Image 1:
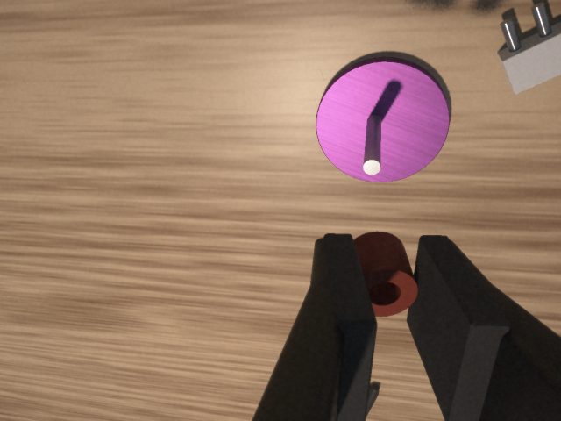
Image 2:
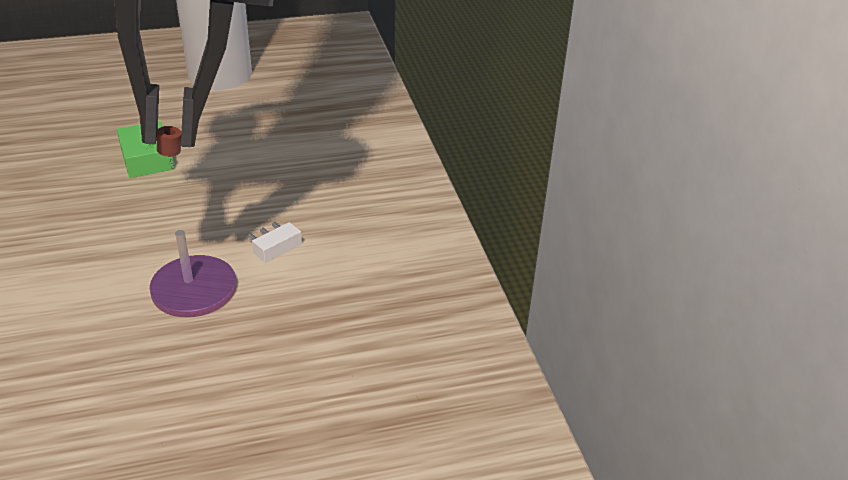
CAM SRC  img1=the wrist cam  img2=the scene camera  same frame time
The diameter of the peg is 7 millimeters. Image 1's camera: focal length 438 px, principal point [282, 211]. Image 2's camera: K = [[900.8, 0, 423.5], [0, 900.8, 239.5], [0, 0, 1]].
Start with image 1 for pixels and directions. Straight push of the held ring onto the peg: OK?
Not yet. Tilt the held ring's rear end 10 deg left, pivoting on its leading end. Shift the held ring 2.0 mm left and 9.6 mm away from the camera. Then slide it straight on.
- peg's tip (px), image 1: [371, 167]
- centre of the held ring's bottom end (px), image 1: [374, 254]
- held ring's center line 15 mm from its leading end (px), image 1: [383, 293]
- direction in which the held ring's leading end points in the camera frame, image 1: [0.02, -0.57, 0.82]
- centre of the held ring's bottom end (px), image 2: [168, 150]
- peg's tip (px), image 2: [179, 232]
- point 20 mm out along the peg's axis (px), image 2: [175, 211]
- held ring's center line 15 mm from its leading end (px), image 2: [169, 132]
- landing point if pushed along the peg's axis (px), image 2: [181, 224]
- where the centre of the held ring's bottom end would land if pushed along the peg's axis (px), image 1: [377, 146]
